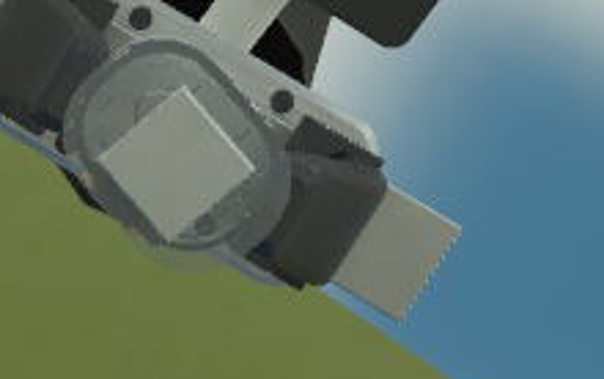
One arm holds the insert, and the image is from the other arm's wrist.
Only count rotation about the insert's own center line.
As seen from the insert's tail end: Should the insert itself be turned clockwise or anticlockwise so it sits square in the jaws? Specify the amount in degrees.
clockwise, 18.1°
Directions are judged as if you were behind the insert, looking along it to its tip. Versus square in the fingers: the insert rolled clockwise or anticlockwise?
anticlockwise
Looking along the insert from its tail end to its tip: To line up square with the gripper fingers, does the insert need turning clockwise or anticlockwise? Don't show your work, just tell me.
clockwise
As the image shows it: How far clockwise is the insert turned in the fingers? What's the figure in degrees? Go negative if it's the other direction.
18.1
